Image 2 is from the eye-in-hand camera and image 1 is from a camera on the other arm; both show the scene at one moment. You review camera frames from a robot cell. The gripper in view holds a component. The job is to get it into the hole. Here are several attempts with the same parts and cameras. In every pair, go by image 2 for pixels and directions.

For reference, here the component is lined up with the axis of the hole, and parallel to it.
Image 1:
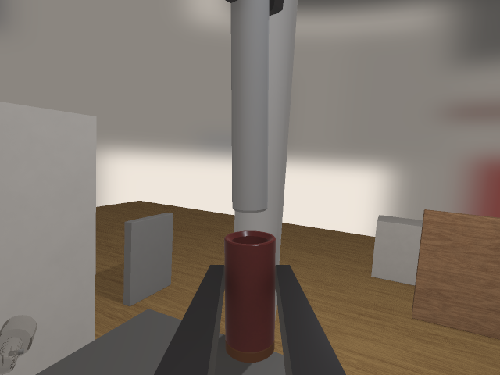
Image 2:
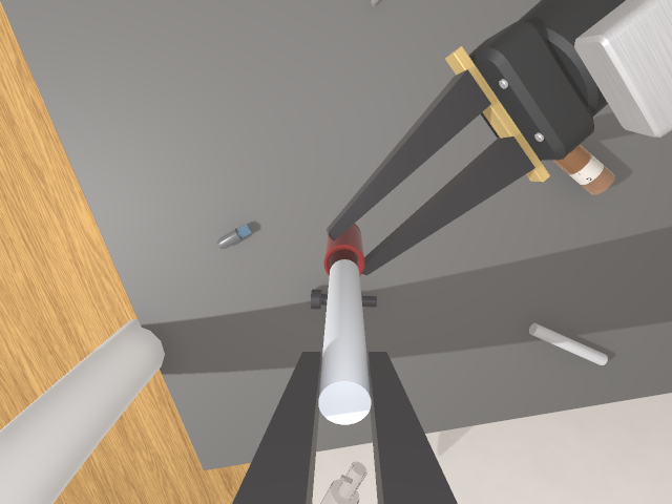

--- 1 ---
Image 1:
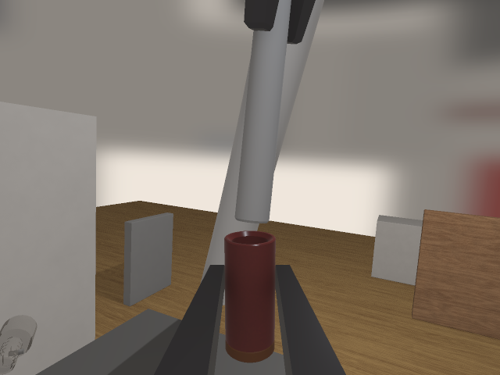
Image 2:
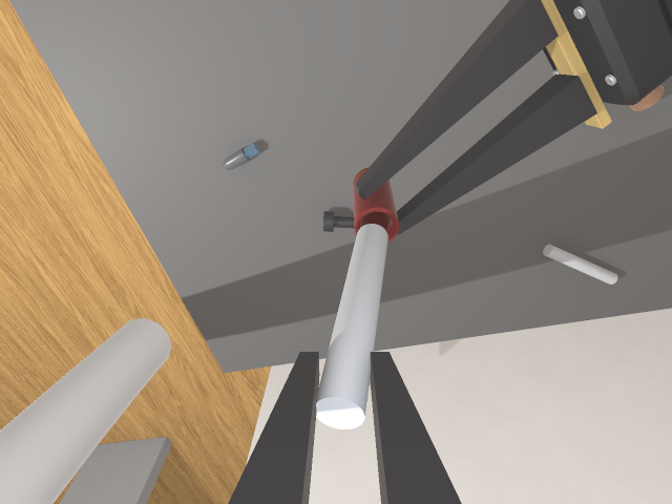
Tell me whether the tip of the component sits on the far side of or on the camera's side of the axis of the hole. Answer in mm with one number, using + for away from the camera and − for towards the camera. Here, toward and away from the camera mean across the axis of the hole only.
0.6
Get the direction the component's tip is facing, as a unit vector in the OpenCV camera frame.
[0.17, -0.55, 0.82]

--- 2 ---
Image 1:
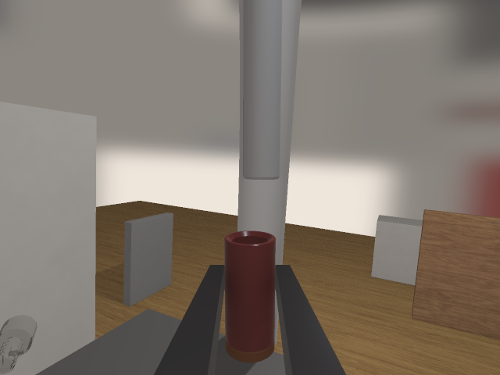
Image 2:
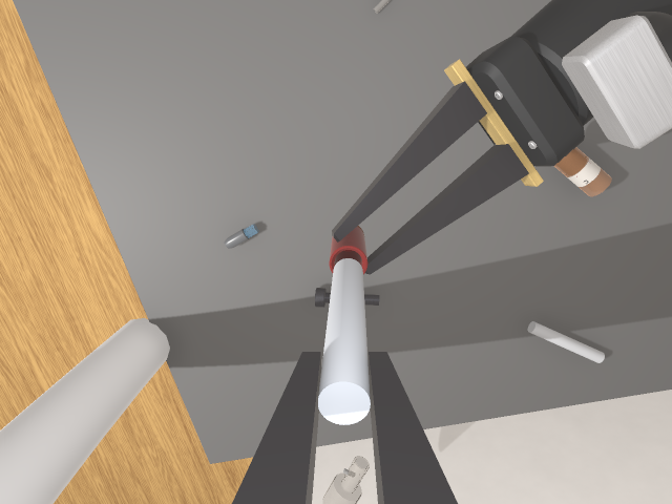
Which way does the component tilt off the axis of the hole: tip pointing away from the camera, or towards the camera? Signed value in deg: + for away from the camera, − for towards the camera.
0
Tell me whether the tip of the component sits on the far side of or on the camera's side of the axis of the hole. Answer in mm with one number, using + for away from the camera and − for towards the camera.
-5.8
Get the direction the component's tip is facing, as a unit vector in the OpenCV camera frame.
[0.04, -0.34, 0.94]
